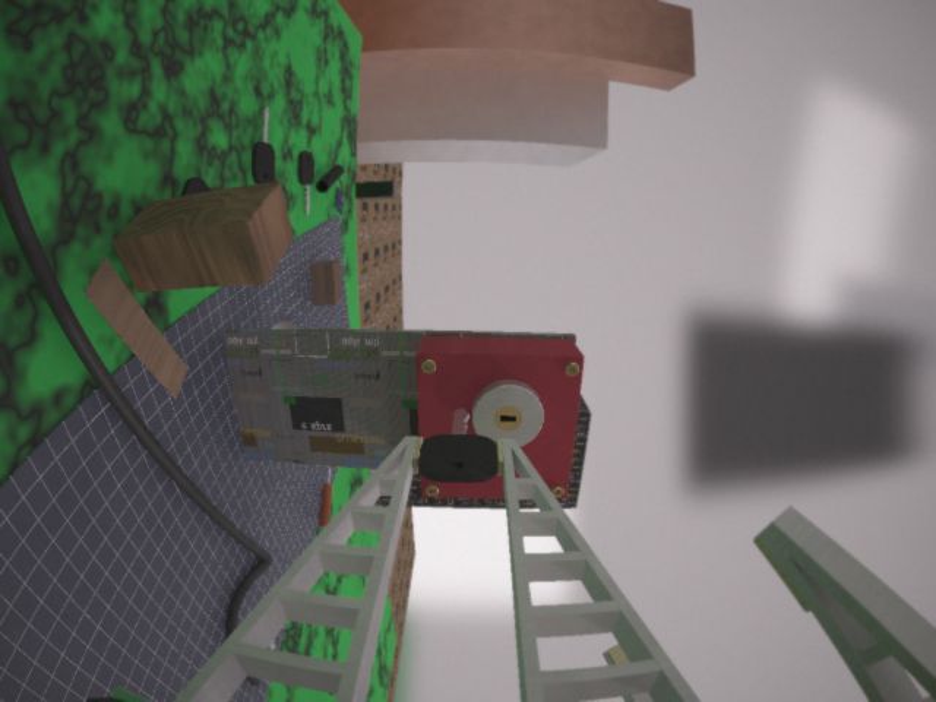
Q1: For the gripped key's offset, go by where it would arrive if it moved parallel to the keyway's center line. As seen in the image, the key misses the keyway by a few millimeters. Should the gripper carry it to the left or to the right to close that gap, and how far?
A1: To the right, 19.7 mm
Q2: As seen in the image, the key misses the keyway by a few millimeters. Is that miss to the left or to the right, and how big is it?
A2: To the left, 19.7 mm
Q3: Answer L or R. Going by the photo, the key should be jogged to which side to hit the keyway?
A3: R
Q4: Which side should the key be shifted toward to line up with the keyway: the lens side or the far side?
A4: the far side
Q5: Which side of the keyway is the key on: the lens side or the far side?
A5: the lens side
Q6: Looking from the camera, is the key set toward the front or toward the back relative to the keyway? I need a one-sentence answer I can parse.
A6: It is set toward the front.
